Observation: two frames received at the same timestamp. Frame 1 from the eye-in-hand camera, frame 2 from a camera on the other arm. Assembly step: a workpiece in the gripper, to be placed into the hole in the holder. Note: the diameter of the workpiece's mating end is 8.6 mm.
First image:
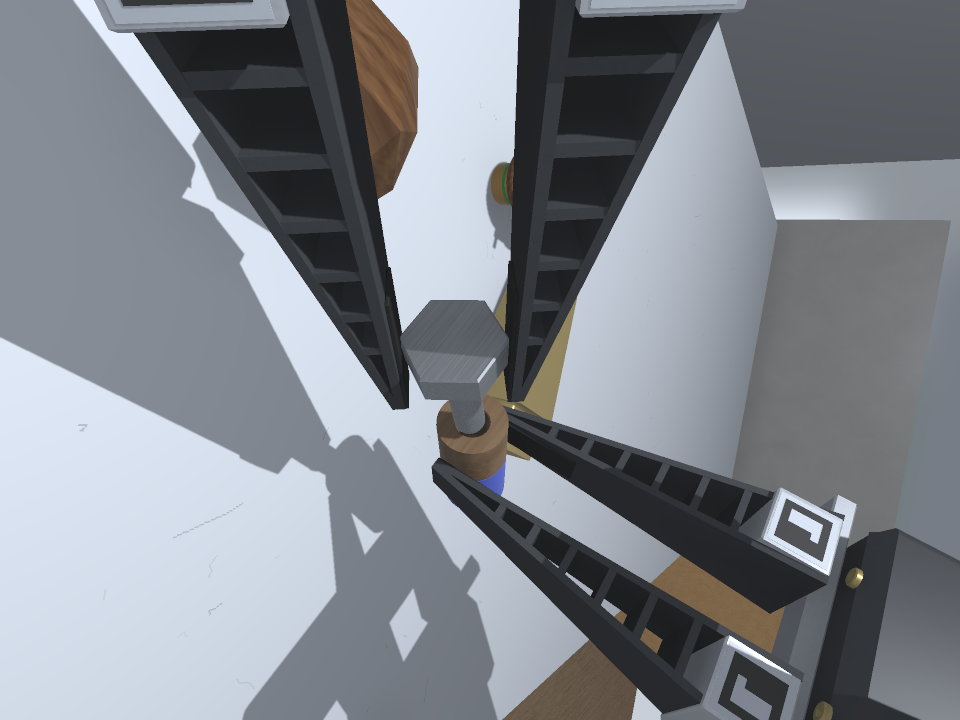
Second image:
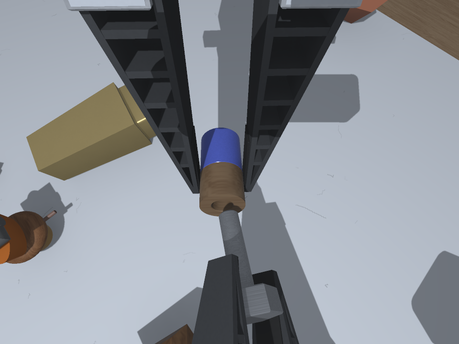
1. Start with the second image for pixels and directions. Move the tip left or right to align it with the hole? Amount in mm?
left, 2.4 mm
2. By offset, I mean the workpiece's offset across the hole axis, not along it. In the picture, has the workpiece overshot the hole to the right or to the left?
It has overshot to the right.
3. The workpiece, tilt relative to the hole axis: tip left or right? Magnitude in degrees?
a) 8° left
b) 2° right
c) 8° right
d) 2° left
a
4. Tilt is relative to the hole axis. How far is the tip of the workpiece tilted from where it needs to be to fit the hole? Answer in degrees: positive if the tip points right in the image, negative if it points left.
-8°
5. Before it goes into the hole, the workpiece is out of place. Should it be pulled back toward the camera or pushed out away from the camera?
Pushed out
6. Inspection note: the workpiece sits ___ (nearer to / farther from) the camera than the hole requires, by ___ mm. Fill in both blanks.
Nearer to, 0.9 mm
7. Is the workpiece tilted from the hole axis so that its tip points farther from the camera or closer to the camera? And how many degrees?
0°
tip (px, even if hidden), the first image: (470, 420)
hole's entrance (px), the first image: (472, 421)
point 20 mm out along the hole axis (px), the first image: (471, 381)
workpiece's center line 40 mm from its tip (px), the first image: (454, 343)
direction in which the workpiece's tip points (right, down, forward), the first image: [0.07, 0.52, 0.85]
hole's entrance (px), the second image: (222, 206)
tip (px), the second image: (228, 213)
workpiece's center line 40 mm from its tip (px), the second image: (248, 314)
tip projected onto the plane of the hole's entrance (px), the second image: (227, 204)
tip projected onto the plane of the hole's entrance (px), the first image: (470, 429)
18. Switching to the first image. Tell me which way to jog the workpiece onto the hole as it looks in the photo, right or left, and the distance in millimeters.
Right, 0.7 millimeters
